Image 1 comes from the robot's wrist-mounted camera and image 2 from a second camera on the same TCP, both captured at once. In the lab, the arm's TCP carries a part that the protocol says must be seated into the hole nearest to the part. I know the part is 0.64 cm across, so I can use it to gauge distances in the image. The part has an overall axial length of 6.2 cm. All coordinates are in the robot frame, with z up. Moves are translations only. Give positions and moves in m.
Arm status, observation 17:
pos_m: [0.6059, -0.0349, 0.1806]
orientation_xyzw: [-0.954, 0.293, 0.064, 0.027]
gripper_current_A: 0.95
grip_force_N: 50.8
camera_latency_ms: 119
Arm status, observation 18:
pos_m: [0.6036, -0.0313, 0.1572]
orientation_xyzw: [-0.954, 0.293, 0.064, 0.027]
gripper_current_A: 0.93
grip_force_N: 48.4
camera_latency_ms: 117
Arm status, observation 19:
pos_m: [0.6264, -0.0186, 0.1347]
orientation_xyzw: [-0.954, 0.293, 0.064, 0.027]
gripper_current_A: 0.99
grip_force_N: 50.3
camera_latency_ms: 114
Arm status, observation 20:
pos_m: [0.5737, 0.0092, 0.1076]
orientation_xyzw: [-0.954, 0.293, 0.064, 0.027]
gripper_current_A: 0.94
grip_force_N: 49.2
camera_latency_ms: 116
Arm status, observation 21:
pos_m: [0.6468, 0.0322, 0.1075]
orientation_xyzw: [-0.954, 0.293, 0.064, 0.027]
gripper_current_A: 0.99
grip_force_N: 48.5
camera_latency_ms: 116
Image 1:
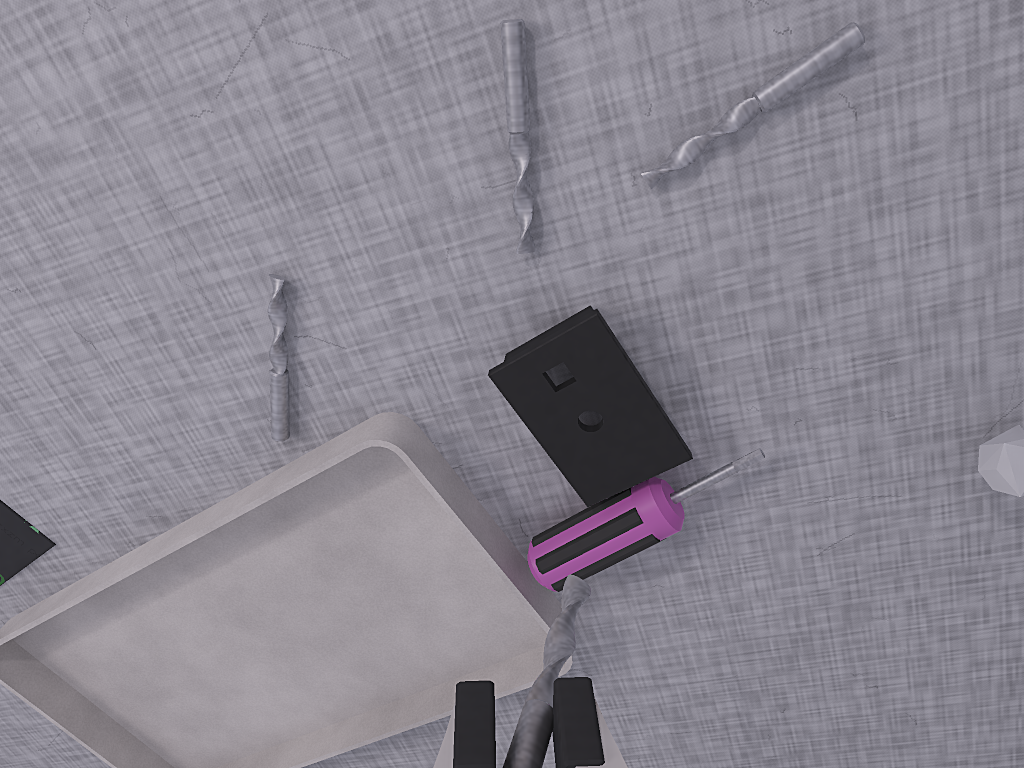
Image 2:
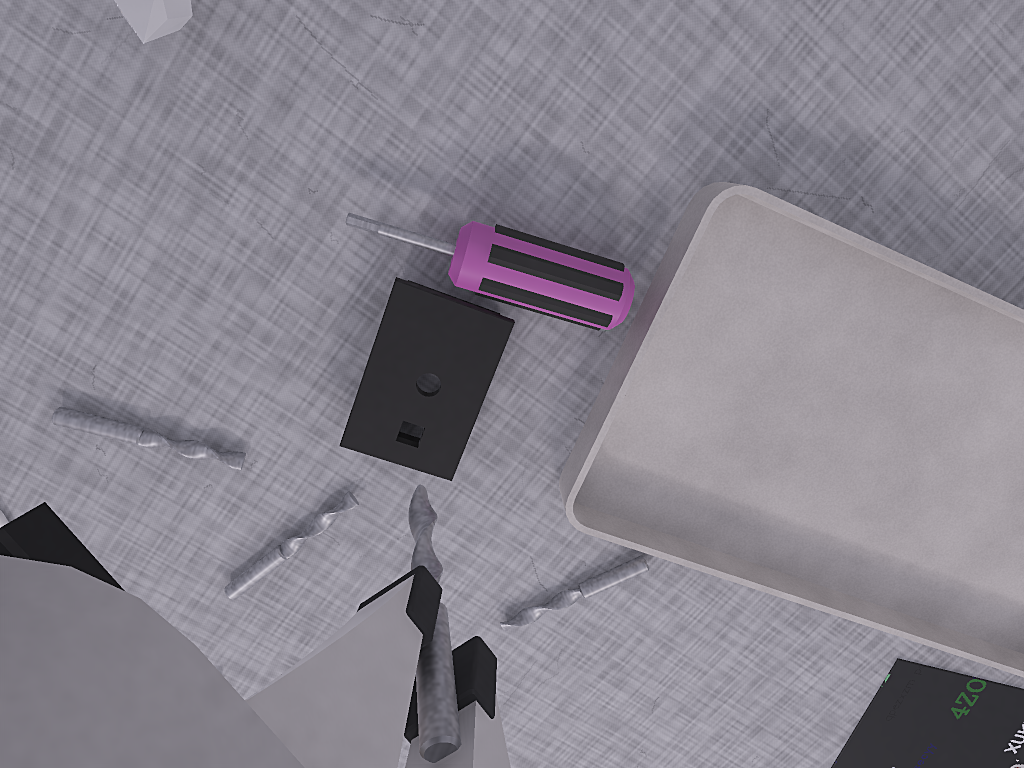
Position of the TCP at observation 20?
[0.5737, 0.0092, 0.1076]
